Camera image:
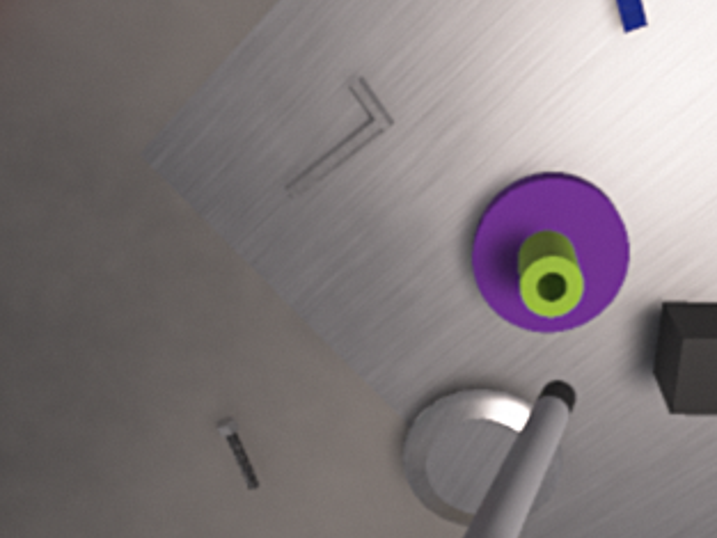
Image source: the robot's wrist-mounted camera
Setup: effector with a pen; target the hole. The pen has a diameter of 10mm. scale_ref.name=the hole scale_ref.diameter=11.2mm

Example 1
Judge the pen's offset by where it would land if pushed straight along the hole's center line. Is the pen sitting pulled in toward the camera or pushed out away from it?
Pushed out away from the camera, 4.8 mm.
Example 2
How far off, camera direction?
4.8 mm too far from the camera.
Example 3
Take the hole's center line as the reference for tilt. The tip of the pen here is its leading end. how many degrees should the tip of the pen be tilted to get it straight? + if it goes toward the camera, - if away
+4°
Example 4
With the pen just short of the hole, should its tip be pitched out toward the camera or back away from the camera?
Out toward the camera
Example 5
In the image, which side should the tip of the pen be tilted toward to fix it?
Left
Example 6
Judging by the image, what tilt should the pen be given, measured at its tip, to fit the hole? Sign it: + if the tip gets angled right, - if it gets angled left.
-15°
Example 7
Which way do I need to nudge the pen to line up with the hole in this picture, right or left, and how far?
Right, 3.2 mm
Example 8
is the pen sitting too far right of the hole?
no
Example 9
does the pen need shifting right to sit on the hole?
yes
